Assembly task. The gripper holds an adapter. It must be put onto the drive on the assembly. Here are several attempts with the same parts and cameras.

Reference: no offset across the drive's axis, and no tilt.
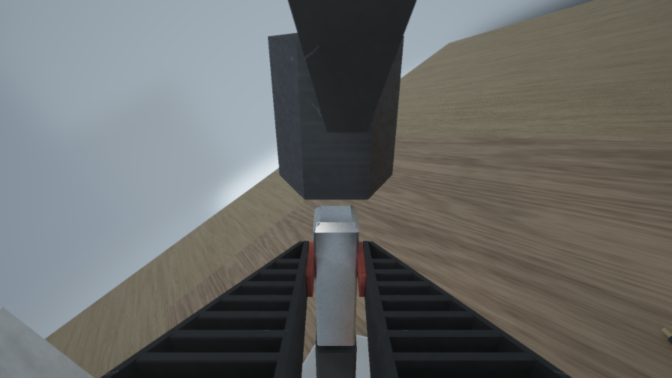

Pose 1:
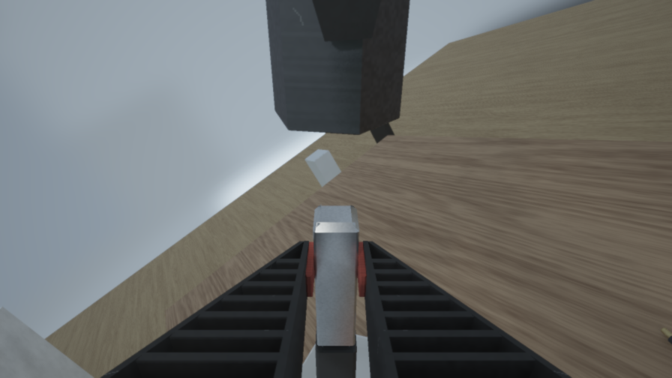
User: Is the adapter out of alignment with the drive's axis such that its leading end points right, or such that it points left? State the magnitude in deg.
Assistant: 0 deg
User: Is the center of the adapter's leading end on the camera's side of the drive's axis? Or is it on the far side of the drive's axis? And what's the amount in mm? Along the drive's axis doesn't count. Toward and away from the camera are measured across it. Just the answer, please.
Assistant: 2.6 mm to the camera's side
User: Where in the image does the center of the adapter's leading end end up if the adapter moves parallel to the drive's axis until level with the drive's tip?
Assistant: (335, 218)
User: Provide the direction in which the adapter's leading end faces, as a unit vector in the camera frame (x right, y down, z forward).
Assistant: [0.00, 0.88, 0.47]
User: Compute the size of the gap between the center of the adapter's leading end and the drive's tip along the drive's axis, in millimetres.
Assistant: 29.4

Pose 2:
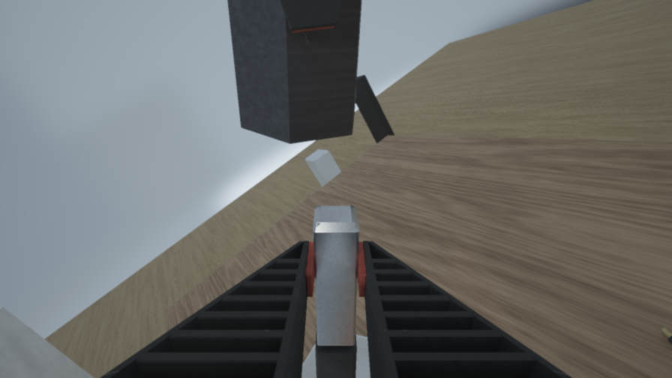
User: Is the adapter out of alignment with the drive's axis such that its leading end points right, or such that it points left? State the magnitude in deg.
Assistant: 2 deg left
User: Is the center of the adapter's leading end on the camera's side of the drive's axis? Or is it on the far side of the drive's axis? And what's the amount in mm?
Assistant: 1.8 mm to the far side
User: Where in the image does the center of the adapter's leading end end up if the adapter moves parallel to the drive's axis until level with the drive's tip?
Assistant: (305, 211)
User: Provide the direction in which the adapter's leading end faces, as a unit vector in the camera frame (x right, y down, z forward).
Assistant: [-0.04, 0.86, 0.50]
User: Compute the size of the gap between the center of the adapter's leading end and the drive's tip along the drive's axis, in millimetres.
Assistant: 26.7

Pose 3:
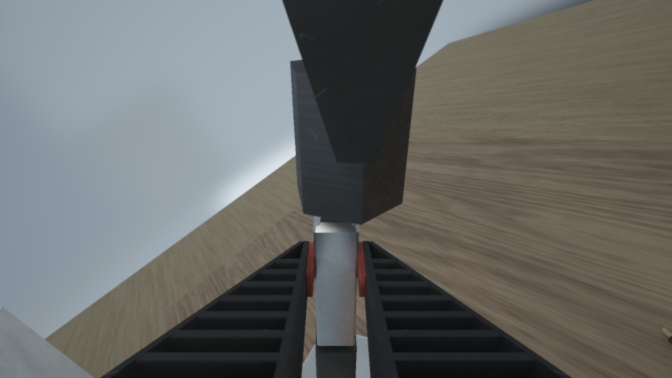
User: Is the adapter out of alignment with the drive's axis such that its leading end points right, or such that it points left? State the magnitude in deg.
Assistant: 0 deg
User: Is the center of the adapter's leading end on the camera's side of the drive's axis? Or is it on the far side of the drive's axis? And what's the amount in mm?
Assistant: 0.2 mm to the far side
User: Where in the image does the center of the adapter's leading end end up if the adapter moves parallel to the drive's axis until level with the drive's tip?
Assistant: (347, 213)
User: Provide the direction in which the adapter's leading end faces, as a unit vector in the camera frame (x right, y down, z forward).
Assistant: [0.00, 0.88, 0.48]
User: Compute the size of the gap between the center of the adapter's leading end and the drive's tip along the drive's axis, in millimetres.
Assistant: 6.0
